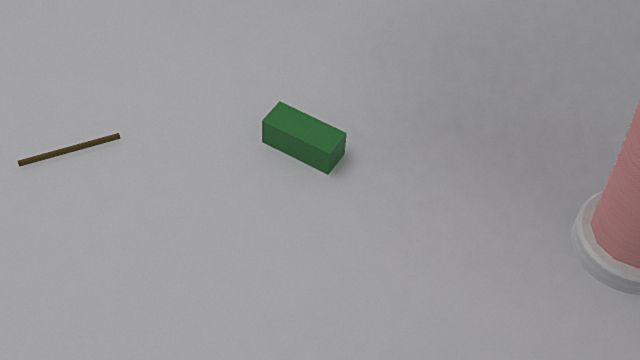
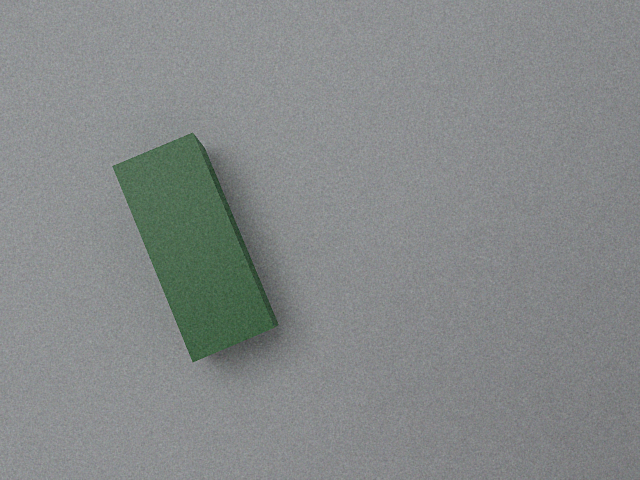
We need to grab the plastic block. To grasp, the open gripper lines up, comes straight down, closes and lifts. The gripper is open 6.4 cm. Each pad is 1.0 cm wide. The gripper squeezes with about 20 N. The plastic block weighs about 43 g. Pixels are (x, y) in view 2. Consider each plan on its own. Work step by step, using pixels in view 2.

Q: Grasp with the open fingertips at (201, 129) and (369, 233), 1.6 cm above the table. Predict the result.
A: Way in: a finger hits the plastic block at (187, 134).
Answer: A finger hits the plastic block on the way in.

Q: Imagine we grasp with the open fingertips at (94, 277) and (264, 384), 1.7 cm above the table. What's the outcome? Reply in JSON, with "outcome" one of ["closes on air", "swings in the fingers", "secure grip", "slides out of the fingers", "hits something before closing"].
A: Way in: clear.
The fingers overlap it by 1.0 cm from their tips.
They meet a corner or a slope.
That's too steep for friction to hold.
Answer: {"outcome": "slides out of the fingers"}

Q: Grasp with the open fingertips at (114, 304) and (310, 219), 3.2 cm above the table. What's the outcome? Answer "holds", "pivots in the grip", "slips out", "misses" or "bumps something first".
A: Way in: clear.
Between the pads: nothing. They close 0.5 cm short of it.
Answer: misses

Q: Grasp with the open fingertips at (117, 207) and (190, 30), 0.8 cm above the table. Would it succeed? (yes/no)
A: Way in: clear.
The fingers overlap it by 1.9 cm from their tips.
They only catch its edge, so the first finger pushes it aside.
Answer: no

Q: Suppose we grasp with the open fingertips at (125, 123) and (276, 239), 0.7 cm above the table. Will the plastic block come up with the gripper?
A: Way in: clear.
The fingers overlap it by 2.0 cm from their tips.
They meet a corner or a slope.
That's too steep for friction to hold.
Answer: No.

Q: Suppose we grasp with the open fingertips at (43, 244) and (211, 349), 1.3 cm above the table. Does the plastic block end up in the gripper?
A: Way in: a finger hits the plastic block at (219, 348).
Answer: No
